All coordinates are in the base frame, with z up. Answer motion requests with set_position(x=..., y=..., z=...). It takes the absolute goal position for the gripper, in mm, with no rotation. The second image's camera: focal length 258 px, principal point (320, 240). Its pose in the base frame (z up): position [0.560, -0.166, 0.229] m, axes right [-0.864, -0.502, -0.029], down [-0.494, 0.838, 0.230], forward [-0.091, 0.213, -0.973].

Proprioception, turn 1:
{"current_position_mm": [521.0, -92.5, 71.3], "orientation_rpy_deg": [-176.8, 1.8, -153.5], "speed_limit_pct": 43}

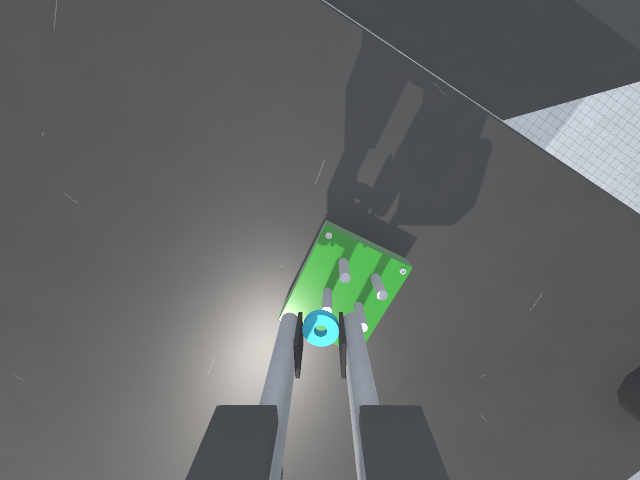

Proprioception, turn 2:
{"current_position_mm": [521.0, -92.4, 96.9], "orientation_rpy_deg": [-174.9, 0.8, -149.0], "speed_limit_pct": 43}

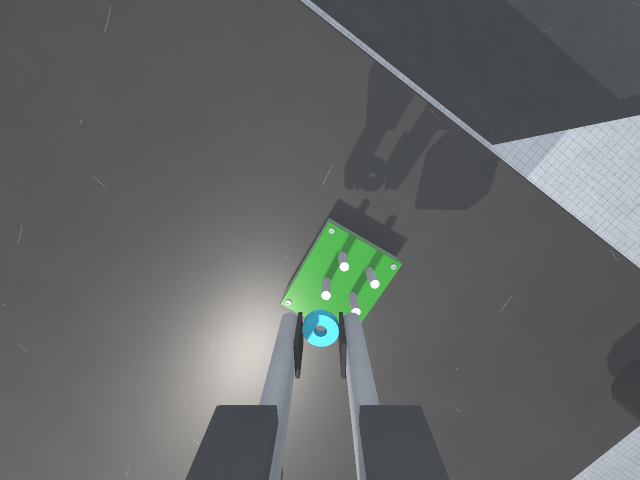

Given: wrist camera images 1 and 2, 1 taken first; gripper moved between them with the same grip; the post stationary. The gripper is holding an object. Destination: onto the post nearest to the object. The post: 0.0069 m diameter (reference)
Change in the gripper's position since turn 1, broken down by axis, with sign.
[0.0, 0.1, 25.6]
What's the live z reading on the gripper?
96.9
